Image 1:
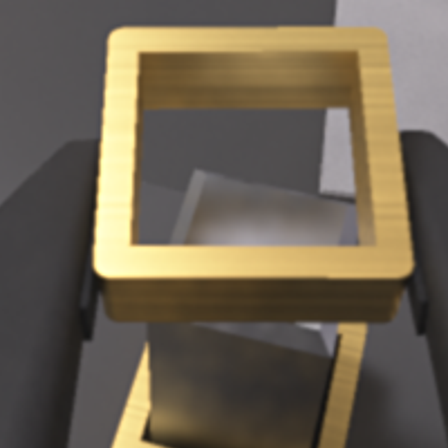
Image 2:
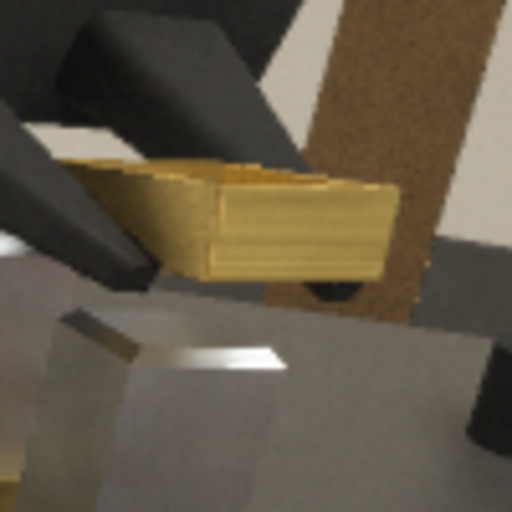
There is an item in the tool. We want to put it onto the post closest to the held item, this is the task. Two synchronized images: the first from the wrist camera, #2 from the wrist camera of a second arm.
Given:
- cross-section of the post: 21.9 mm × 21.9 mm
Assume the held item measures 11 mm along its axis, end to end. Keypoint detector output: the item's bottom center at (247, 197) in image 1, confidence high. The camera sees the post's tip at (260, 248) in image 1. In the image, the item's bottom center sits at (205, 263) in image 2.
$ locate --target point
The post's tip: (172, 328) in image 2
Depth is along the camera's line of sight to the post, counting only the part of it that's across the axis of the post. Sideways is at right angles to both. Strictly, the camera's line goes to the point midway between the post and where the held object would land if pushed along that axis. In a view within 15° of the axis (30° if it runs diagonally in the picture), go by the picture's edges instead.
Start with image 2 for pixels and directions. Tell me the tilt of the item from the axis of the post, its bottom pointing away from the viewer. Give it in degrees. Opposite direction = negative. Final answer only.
-5.3
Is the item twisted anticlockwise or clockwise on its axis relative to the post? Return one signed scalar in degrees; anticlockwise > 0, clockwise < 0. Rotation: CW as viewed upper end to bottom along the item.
14.6
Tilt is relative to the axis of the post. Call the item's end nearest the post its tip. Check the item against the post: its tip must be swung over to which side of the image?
Left
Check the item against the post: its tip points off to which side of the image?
Right
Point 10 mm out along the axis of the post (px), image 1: (265, 198)
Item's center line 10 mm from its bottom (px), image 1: (249, 149)
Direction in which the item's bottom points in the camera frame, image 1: [0.03, 0.55, 0.84]
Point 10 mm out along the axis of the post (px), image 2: (191, 252)
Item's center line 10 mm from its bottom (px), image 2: (222, 183)
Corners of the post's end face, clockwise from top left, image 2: (79, 308), (200, 312), (267, 348), (142, 345)
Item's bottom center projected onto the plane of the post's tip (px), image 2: (188, 329)
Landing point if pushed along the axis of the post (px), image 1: (243, 240)
